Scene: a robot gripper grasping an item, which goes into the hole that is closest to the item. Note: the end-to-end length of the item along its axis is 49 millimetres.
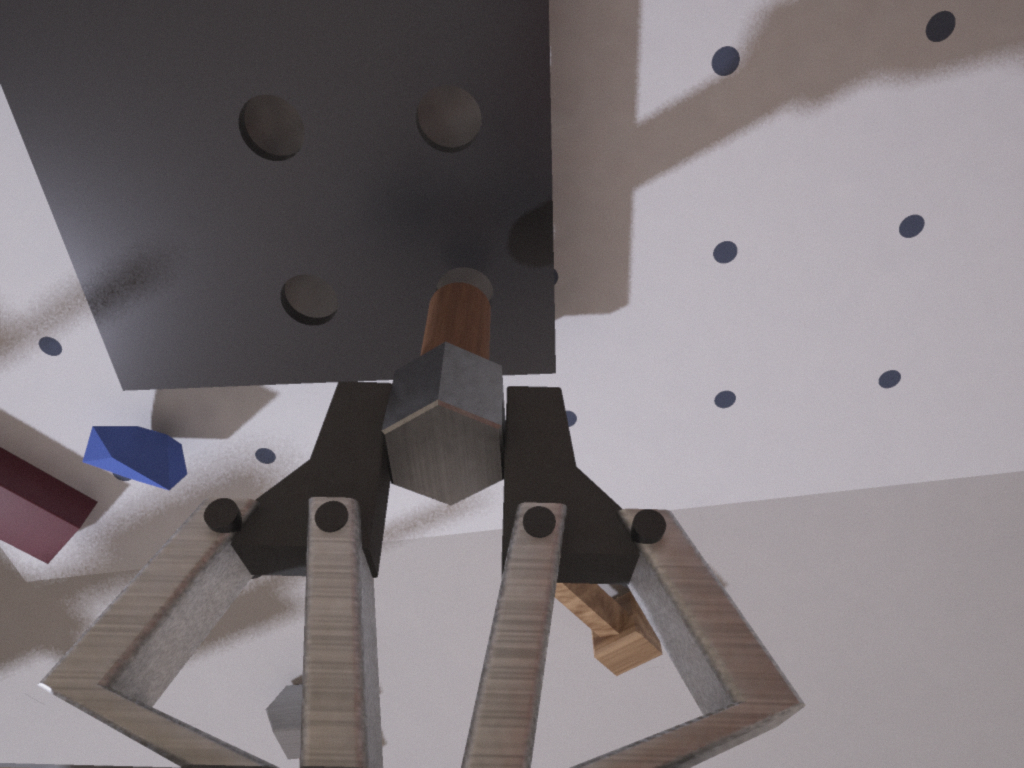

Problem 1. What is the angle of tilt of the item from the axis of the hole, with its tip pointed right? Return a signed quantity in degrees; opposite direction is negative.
-1
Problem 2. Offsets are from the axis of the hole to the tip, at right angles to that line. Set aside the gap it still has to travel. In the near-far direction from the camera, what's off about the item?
It's too near the camera.
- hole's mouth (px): [464, 293]
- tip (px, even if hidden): [460, 306]
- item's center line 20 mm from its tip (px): [455, 357]
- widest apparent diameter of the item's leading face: 45 px
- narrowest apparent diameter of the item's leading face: 39 px
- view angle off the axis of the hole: 27 degrees
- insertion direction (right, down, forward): [0.00, -0.55, 0.84]
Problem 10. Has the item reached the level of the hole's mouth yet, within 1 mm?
no
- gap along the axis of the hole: 12.0 mm
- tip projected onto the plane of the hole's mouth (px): [463, 281]
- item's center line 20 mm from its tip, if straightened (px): [453, 357]
